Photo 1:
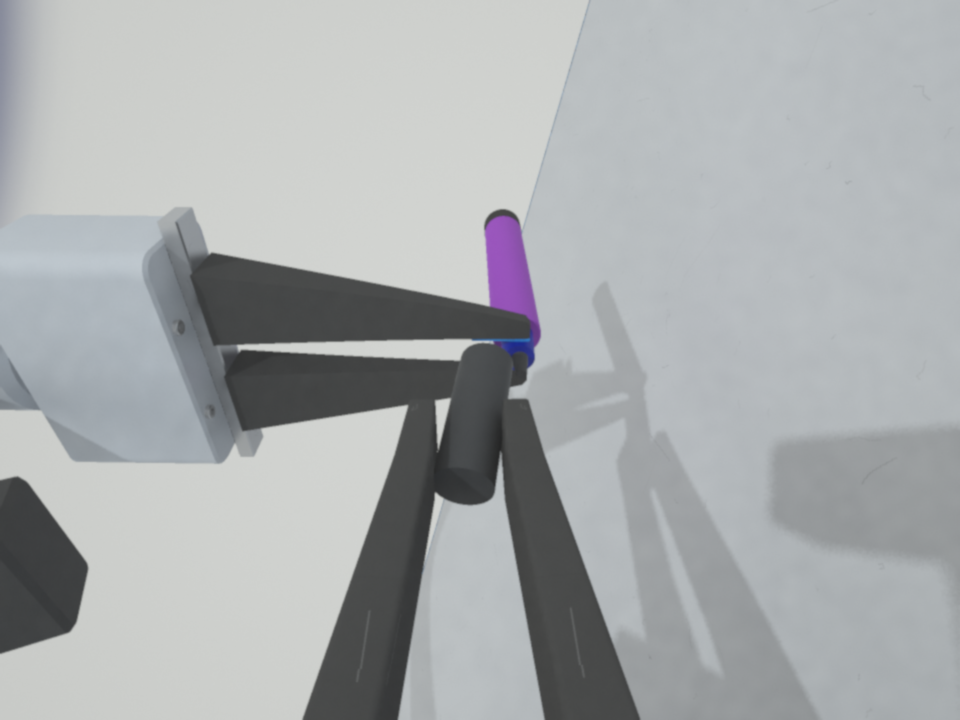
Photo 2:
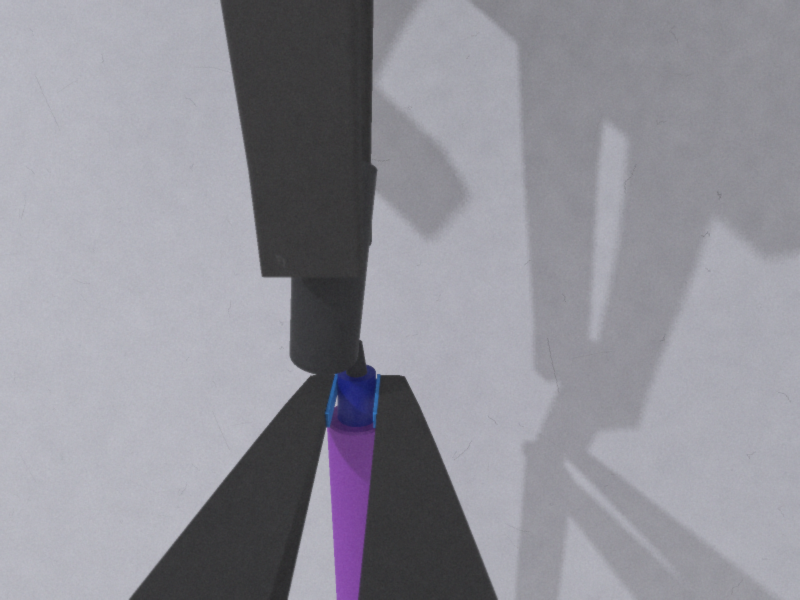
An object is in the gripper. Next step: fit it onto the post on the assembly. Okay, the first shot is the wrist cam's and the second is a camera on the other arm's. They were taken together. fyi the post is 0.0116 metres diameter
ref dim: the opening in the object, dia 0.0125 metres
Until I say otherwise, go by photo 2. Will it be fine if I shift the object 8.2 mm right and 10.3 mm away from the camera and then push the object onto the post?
No. Swing the object's tail end 5.9° left and 10.2° away from the camera, pivoting on its leading end. Then make that move, and slide it straight on.
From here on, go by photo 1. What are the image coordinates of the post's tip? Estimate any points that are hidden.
[521, 374]
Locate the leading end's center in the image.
[486, 361]
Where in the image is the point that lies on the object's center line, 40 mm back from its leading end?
[466, 467]
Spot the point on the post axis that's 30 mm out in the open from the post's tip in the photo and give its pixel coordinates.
[530, 441]
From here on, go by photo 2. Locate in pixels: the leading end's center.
[323, 354]
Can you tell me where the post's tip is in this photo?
[355, 342]
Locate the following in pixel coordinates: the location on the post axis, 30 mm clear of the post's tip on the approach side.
[352, 230]
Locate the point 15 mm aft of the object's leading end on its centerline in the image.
[327, 301]
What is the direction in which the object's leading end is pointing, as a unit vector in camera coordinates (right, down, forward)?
[-0.12, 0.87, 0.48]
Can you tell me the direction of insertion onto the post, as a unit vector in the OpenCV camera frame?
[0.00, 0.94, 0.33]
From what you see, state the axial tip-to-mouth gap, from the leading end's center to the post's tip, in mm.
1.8 mm
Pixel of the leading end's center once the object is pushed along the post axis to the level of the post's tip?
[324, 361]
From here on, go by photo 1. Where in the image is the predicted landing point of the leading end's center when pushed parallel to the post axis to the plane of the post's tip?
[486, 358]
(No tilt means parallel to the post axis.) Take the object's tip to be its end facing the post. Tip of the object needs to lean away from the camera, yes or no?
Yes
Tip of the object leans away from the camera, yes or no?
No
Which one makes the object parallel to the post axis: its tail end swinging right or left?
right
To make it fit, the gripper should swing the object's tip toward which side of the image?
Left
